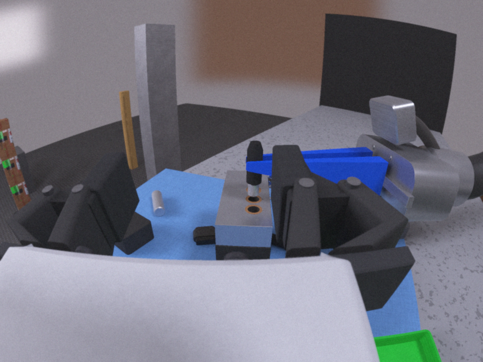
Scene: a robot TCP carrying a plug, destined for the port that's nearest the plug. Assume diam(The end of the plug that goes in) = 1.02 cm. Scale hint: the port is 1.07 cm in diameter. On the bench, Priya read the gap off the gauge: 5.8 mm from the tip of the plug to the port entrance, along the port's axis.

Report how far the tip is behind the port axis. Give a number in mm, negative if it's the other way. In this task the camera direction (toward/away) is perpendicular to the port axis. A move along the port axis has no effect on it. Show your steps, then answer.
Tip at (253, 195), port at (253, 199)
Gap along the axis ≈ 5.8 mm
Pushed straight in, it lands at (252, 200)
Its miss has a component of 1.5 px toward the viewer
Scale that way ≈ 0.55 px/mm
Offset = 1.5 / 0.55 = 2.7 mm
Final answer: -2.7
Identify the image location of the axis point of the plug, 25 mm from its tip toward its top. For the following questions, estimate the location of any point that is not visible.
(254, 170)
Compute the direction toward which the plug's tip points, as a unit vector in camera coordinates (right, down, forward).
[-0.02, 0.89, 0.46]
